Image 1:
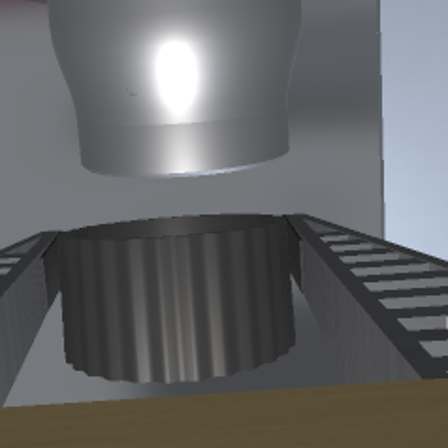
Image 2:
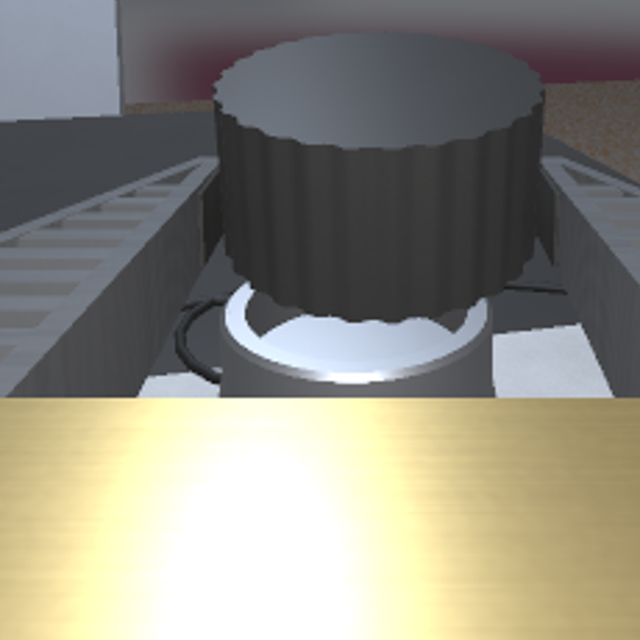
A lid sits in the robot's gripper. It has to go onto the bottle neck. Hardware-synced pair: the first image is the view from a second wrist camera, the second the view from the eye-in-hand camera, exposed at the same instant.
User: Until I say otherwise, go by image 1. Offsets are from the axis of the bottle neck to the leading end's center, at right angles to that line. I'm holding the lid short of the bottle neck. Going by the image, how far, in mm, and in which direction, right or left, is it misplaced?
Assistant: 4 mm, left
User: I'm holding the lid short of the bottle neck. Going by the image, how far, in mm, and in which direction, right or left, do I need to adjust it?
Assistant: 4 mm, right
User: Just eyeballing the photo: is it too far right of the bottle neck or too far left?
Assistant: It's too far left.
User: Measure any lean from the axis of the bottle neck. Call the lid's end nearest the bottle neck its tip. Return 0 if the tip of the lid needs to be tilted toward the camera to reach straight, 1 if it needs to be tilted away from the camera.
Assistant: 0
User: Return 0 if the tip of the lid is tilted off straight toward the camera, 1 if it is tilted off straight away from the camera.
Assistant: 1
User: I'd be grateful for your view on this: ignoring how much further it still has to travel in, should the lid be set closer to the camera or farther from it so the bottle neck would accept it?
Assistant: farther
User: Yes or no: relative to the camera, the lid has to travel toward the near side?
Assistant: No
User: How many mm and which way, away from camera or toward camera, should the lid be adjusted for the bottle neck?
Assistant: 2 mm away from the camera.
